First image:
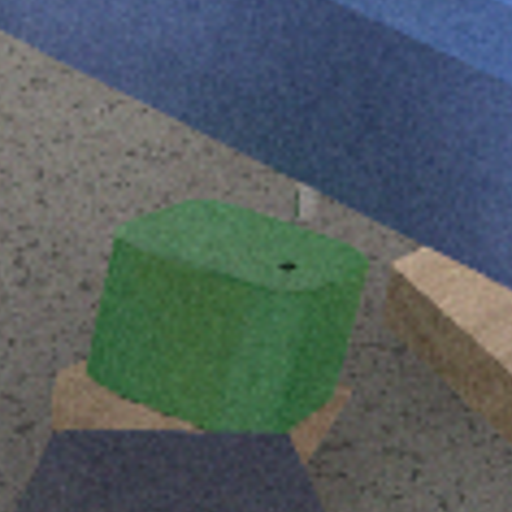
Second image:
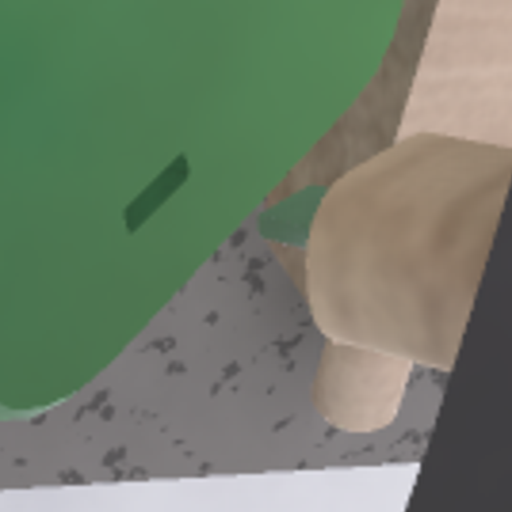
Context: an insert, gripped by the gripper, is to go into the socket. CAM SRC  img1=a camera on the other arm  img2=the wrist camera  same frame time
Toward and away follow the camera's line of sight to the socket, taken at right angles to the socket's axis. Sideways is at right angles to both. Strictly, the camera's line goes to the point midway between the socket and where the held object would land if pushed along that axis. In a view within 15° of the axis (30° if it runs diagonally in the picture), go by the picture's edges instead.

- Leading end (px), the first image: (304, 217)
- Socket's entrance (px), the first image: (287, 266)
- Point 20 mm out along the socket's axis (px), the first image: (326, 115)
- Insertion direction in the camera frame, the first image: [-0.22, 0.91, 0.35]
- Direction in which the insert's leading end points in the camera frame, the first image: [-0.09, 0.96, 0.28]
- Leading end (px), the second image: (285, 210)
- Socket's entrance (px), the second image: (157, 192)
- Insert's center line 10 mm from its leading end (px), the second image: (461, 250)
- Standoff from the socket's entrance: 6 mm
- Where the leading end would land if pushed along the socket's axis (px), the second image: (179, 169)
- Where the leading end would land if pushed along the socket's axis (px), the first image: (292, 264)
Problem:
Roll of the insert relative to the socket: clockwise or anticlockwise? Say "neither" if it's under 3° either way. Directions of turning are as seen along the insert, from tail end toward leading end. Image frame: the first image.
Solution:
Clockwise
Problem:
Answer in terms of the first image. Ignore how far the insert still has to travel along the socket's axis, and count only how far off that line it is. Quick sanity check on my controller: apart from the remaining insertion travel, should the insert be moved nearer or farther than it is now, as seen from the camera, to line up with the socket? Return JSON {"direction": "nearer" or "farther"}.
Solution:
{"direction": "nearer"}
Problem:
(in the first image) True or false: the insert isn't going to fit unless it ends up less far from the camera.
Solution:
True
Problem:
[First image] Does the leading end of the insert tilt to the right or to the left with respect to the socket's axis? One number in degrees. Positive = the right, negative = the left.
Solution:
8.1
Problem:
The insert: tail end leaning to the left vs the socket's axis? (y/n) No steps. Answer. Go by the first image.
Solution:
Yes
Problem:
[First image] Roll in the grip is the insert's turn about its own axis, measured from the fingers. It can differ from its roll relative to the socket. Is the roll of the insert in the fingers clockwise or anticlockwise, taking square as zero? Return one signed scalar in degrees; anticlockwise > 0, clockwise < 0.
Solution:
-19.6
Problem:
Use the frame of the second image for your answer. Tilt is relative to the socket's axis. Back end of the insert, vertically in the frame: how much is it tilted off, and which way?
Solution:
5.6°, up
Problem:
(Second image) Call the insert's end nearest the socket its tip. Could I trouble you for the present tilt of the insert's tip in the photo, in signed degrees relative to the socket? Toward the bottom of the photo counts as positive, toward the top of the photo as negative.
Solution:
+5.6°
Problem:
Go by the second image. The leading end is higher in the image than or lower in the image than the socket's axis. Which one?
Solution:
Higher
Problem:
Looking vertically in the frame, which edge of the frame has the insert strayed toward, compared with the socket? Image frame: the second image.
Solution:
The top edge
